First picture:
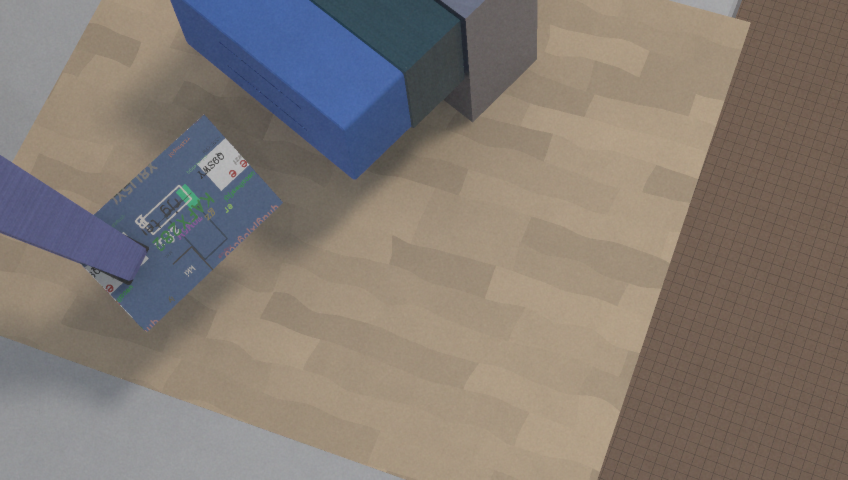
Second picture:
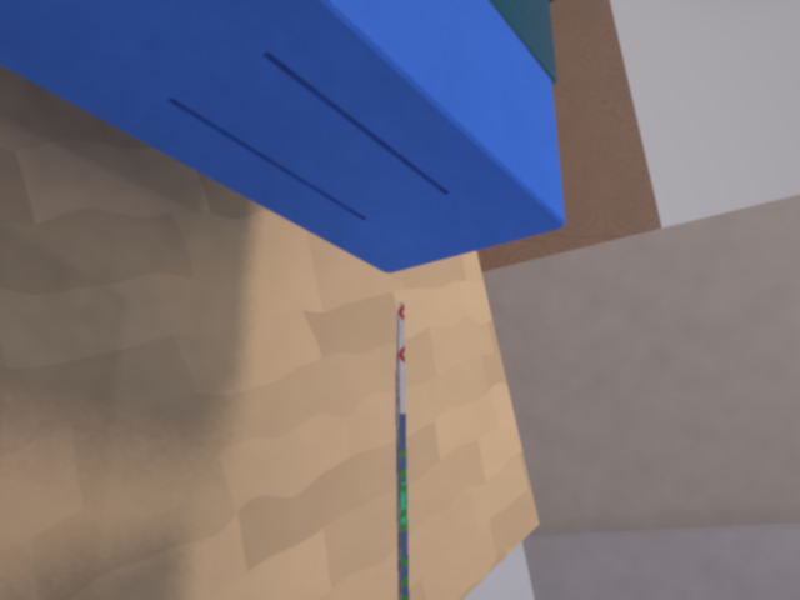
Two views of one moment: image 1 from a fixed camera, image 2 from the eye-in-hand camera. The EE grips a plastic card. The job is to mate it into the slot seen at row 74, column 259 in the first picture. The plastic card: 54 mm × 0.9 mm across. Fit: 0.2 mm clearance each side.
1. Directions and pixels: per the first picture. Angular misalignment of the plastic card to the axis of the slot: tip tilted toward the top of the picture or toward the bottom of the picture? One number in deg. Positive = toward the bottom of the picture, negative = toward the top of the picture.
0
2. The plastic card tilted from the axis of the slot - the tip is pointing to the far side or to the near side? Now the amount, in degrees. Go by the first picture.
0 degrees
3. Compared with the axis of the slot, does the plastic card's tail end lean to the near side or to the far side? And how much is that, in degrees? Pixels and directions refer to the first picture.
0 degrees
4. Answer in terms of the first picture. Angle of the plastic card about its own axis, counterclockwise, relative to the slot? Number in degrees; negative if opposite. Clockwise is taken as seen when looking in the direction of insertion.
-34
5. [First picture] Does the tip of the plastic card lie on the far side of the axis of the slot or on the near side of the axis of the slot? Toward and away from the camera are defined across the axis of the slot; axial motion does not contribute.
near side
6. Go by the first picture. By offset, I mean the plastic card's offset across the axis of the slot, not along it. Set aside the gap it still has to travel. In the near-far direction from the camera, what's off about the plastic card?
It's too near the camera.
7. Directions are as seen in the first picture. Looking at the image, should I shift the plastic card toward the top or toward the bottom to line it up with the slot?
Shift it toward the top of the image.
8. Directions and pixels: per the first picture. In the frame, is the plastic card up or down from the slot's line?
It's down from the line in the frame.
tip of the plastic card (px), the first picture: (244, 158)
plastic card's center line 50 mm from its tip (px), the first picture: (164, 233)
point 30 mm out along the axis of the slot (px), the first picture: (212, 117)
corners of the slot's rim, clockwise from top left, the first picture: (220, 42), (298, 106), (299, 107), (221, 44)
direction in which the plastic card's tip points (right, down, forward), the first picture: [0.68, -0.68, 0.27]
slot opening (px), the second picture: (370, 134)
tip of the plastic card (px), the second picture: (398, 350)
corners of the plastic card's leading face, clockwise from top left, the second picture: (398, 304), (403, 304), (399, 382), (395, 382)
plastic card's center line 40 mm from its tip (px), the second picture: (402, 573)
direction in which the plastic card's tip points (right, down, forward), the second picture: [-0.02, -0.94, 0.35]
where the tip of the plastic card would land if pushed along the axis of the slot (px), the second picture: (397, 195)
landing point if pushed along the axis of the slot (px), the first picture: (295, 111)
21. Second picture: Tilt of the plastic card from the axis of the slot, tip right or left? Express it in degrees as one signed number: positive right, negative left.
0
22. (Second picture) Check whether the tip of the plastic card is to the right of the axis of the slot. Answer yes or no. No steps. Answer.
yes
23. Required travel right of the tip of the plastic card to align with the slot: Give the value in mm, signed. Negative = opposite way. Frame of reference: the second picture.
-5.0
